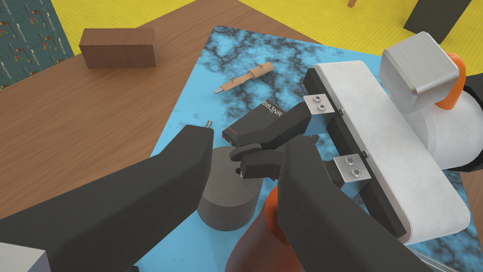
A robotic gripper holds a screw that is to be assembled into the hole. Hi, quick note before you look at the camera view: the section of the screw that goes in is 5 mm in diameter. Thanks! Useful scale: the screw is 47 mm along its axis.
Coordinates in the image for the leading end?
[244, 175]
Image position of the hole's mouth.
[239, 170]
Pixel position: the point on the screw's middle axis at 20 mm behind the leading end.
[244, 165]
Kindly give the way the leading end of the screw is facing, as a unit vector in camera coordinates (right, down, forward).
[-0.02, 0.46, 0.89]
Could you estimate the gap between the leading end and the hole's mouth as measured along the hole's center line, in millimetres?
3.0
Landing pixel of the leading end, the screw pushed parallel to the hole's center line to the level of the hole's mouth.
[243, 177]
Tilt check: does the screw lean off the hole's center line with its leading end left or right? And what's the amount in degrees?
2 degrees right
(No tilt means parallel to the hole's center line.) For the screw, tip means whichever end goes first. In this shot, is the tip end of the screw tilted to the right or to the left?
It's tilted to the right.
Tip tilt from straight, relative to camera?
11° away from the camera.
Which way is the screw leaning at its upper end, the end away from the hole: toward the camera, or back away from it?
Toward the camera
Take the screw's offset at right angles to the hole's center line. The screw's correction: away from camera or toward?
Away from the camera.
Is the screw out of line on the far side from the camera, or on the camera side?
On the camera side, 5.2 mm.
